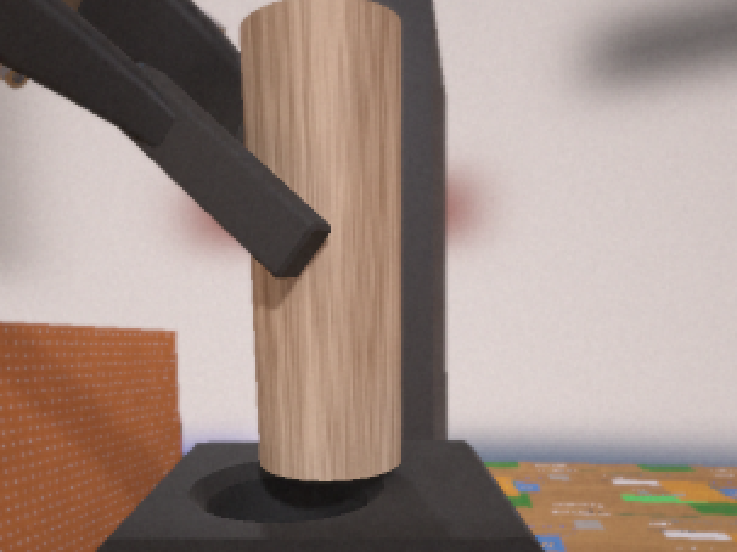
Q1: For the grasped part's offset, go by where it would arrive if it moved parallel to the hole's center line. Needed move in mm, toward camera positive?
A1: 5.1 mm
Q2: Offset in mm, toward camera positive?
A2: -5.1 mm
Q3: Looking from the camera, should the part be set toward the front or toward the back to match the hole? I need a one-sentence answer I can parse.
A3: It should be set toward the front.
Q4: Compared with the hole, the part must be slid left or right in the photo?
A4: Left
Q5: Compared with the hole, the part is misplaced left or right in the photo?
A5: Right
